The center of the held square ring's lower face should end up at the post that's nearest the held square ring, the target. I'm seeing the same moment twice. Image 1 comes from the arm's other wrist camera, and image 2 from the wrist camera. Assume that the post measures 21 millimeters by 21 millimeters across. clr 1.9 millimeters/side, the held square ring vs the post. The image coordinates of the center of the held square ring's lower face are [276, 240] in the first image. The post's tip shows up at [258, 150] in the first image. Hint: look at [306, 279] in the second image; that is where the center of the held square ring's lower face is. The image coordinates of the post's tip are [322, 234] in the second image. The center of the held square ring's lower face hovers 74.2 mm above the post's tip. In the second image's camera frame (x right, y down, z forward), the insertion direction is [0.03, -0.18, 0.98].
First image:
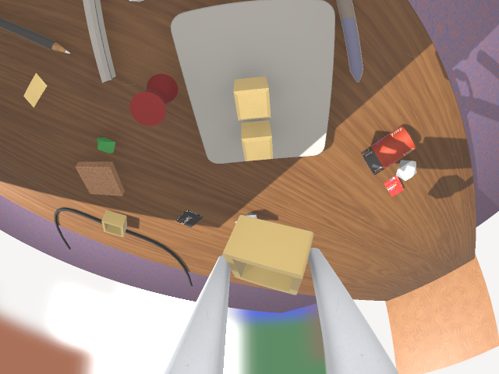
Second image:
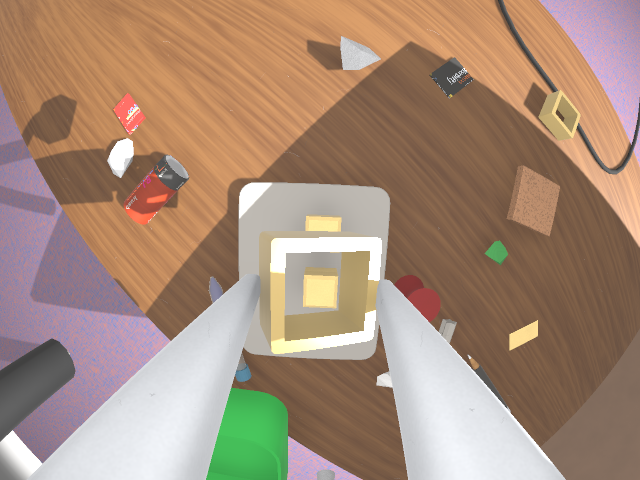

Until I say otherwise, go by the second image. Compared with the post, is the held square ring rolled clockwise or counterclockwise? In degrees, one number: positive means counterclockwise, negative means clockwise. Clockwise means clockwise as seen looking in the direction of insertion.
0
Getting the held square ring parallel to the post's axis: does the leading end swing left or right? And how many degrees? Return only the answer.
right, 21°
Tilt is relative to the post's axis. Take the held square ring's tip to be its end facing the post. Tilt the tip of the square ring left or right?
Right
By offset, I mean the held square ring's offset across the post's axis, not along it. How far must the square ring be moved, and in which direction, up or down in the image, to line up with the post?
6.0 mm up
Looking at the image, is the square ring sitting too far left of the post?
Yes
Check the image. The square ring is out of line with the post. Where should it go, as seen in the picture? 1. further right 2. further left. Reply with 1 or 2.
1
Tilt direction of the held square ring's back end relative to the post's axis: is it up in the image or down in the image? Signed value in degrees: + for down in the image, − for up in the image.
0
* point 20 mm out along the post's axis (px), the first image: [259, 170]
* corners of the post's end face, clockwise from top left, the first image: [244, 142], [269, 140], [270, 158], [247, 160]
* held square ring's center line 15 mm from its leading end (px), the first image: [266, 269]
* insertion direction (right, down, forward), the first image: [-0.01, -0.77, 0.64]
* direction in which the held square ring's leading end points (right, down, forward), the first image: [0.35, -0.76, 0.55]
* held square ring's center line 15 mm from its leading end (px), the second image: [323, 292]
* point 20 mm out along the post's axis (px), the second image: [323, 239]
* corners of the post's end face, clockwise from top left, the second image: [309, 219], [338, 221], [336, 249], [307, 248]
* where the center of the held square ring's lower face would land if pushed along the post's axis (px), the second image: [313, 244]
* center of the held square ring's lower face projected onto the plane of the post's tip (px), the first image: [265, 143]
